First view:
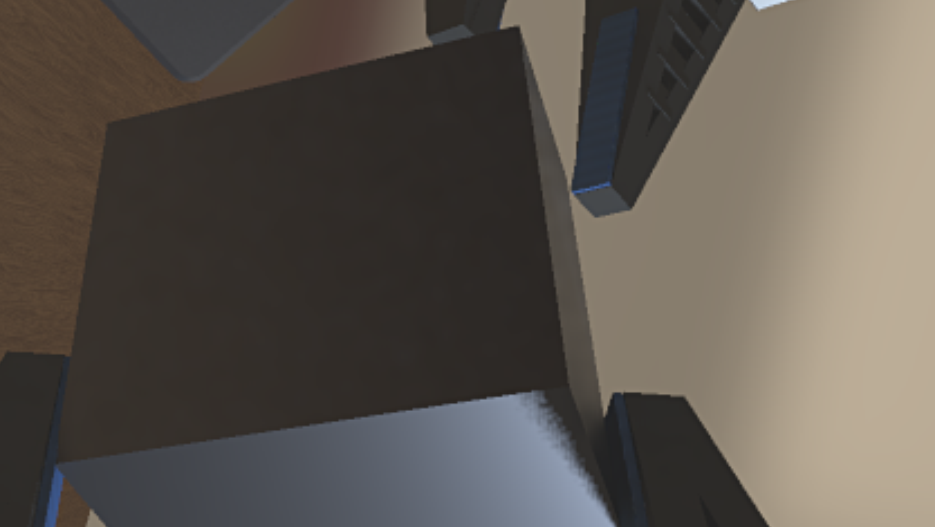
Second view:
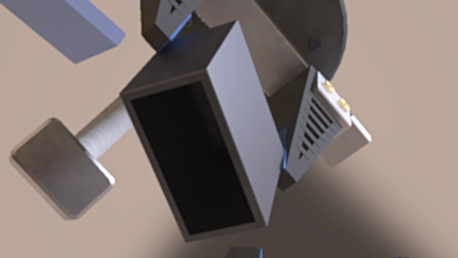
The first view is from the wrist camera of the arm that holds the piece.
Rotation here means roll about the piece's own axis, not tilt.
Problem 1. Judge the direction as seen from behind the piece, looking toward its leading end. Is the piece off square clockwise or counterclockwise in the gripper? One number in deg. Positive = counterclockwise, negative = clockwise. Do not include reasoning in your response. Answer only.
22

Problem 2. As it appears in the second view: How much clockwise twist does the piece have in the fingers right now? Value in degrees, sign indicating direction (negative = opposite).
22

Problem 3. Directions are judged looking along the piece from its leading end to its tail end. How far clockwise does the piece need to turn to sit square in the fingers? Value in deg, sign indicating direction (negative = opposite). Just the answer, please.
-22

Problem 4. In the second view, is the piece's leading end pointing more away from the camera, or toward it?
Toward
